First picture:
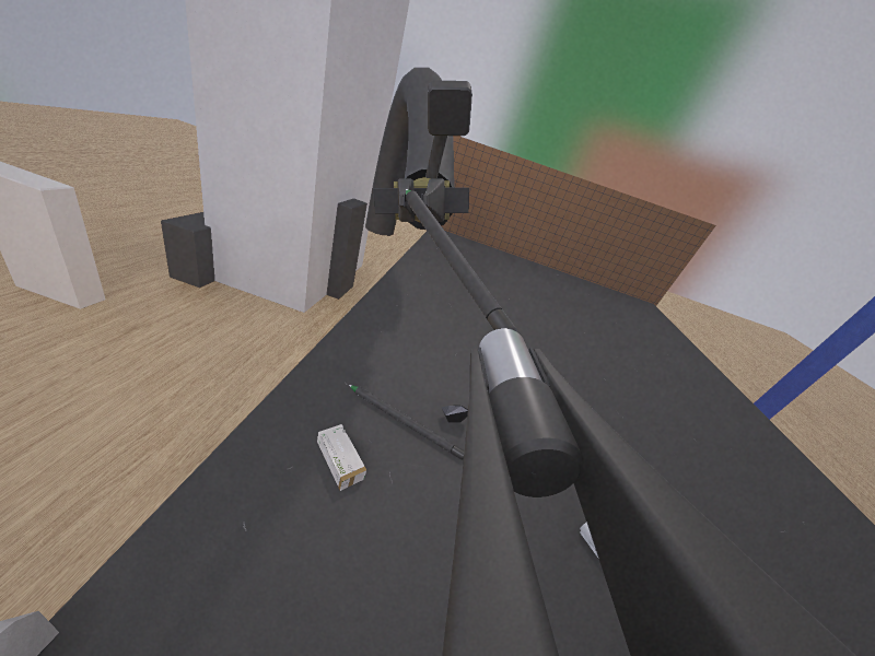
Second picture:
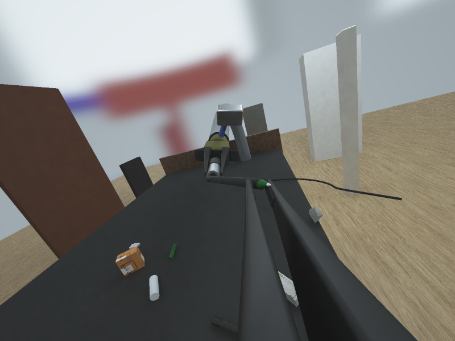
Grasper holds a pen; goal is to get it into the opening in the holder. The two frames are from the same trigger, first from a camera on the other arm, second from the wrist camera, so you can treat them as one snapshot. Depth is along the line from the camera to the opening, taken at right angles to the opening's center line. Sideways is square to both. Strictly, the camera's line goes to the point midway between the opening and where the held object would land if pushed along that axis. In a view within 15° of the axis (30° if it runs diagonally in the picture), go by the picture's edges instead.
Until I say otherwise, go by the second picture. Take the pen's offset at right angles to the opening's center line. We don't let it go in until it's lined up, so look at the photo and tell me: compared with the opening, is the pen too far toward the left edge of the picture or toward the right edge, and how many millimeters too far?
Toward the left edge, 5.3 mm

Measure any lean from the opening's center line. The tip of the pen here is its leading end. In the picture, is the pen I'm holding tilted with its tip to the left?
Yes

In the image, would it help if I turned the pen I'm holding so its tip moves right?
Yes

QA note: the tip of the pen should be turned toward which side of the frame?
Right

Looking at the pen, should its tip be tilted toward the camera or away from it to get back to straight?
toward

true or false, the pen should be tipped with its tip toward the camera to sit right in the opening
true
